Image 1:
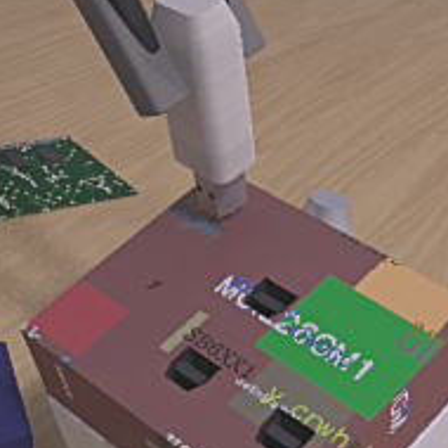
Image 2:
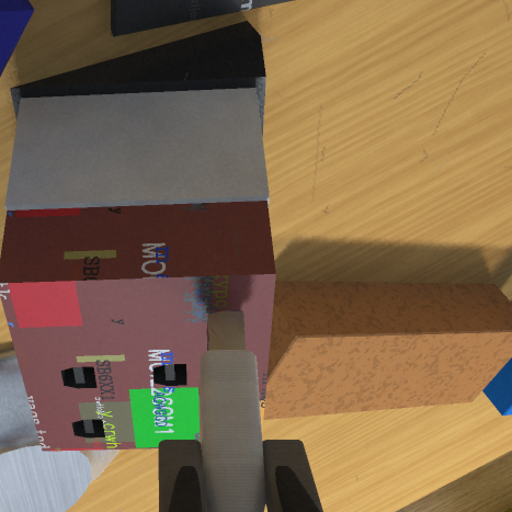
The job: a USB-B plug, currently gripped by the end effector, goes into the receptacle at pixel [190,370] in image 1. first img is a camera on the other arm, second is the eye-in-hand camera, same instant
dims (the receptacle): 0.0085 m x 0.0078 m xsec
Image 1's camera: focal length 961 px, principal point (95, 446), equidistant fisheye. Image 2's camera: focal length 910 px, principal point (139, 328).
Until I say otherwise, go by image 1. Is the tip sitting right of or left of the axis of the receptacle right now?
right
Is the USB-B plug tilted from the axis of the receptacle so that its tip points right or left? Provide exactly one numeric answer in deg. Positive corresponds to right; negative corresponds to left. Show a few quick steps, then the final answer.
Tip at (221, 202)
30 mm back along its center line: (203, 85)
If it were straight, that would be at (199, 82)
The difference has a component of 2.7 px right
At about 5.48 px/mm, that's 2.7 / 5.48 = 0.5 mm
Its tail end leans asin(0.5 / 30) = 1° that way, so its tip points left
So: -1
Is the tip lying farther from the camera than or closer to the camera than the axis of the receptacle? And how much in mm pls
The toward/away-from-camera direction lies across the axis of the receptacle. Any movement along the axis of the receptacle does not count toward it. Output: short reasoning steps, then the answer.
Image 1: tip at (221, 202), receptacle at (190, 370)
Image 2: tip at (224, 321), receptacle at (78, 377)
Let g be the gap along the axis, d the offset away from image 1's camera, and s the offset to the right in image 1
s ≈ 12.0 mm
In image 1 it looks 31.6 mm out along the axis: 0.63 g + 0.77 d - 0.04 s = 31.6
In image 2 it looks -13.6 mm out along the axis: 0.81 g - 0.5 d + 0.29 s = -13.6
Solving: g = 3.1 mm, d = 39.1 mm
So: 39.1 mm farther
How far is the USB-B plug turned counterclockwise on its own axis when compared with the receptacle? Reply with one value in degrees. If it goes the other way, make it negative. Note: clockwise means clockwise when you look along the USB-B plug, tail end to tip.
-3
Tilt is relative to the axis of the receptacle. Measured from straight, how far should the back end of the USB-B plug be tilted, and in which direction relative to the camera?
2°, away from the camera
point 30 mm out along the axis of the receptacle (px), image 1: (162, 251)
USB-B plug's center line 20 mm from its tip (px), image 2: (228, 402)
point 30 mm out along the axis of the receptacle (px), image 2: (71, 491)
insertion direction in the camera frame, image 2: [0.01, -0.78, 0.63]
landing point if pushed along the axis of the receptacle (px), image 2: (223, 310)
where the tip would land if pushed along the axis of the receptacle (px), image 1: (223, 213)
